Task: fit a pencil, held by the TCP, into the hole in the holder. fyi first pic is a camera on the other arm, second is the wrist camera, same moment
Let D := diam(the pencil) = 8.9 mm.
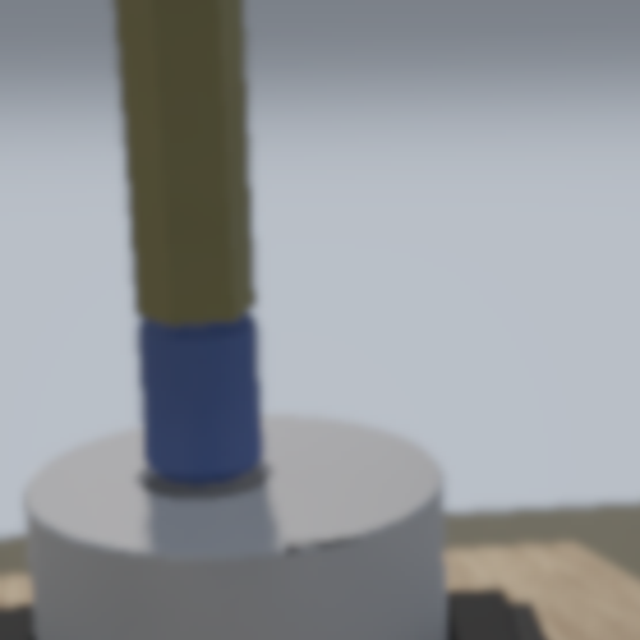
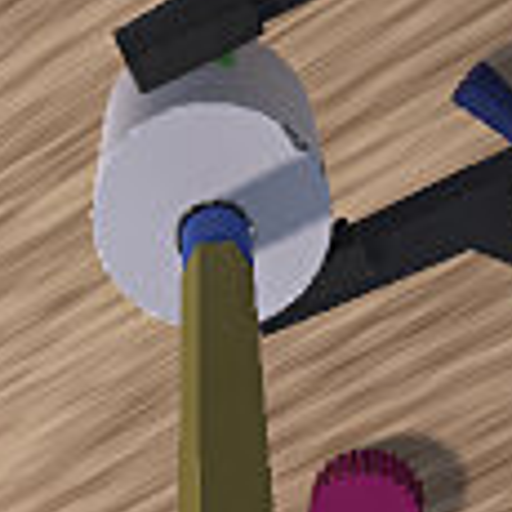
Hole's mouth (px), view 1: (204, 475)
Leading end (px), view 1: (204, 469)
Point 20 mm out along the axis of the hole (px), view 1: (189, 209)
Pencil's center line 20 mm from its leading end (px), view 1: (190, 201)
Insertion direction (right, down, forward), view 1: [0.04, 0.94, 0.33]
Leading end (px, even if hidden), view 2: (216, 237)
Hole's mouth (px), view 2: (215, 237)
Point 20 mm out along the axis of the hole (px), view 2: (217, 295)
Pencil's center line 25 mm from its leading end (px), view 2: (219, 311)
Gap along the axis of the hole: 0.6 mm
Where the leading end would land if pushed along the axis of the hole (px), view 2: (216, 236)
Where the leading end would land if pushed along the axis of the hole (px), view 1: (205, 476)
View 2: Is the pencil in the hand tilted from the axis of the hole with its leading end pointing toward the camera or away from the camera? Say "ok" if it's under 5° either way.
ok
